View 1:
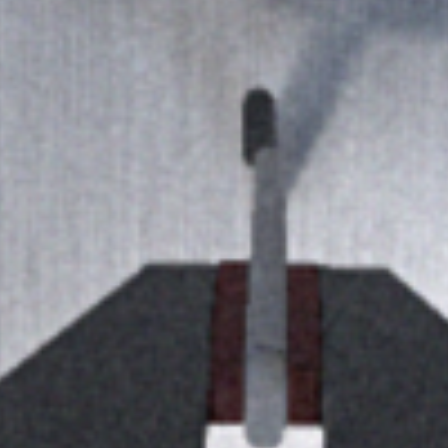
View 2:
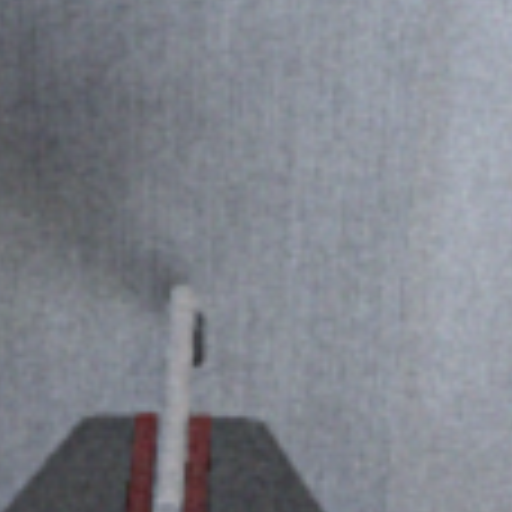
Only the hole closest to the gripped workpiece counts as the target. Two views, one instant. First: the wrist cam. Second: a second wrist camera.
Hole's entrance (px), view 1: (258, 128)
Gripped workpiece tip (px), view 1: (269, 187)
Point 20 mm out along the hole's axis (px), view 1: (209, 194)
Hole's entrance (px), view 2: (191, 339)
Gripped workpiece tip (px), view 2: (182, 315)
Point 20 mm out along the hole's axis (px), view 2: (221, 428)
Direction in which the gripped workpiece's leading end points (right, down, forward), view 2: [0.00, -0.51, 0.86]
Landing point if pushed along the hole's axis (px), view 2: (178, 304)
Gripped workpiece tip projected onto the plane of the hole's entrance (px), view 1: (274, 178)
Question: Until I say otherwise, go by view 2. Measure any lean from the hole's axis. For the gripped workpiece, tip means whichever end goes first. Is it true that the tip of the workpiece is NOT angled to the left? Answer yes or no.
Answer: yes
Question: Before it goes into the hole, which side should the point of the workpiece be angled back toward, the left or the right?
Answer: It should be angled back toward the left.
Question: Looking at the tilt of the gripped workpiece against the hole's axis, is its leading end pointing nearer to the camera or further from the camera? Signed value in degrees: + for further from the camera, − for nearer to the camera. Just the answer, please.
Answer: +4
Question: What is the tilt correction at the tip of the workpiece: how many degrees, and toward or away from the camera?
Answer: 4° toward the camera
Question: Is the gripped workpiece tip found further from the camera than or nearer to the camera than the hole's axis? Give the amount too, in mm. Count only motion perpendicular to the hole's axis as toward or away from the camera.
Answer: Nearer, 4.8 mm
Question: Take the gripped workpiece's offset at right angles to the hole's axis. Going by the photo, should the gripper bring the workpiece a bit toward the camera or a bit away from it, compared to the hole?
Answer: A bit away from the camera, 4.8 mm.
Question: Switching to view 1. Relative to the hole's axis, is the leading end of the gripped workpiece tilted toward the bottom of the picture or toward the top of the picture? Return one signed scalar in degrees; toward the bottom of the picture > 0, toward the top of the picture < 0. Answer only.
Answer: -1
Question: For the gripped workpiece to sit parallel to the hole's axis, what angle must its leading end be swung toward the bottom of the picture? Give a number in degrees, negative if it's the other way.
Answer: +1
